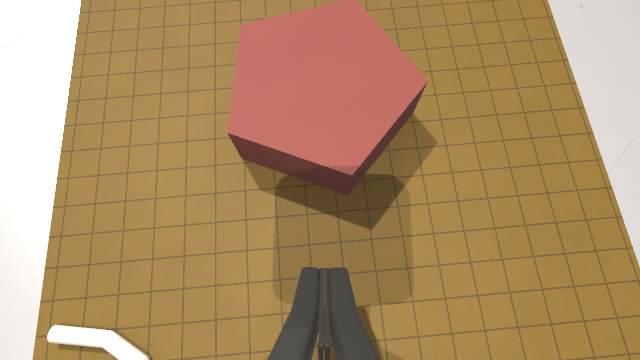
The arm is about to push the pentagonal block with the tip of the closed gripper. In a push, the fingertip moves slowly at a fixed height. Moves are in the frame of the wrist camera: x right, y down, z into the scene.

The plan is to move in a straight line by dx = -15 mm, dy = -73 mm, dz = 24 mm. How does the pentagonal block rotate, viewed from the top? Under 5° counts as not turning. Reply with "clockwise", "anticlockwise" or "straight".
clockwise

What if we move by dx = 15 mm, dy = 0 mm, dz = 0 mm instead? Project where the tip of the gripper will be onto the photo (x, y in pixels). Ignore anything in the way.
(365, 279)
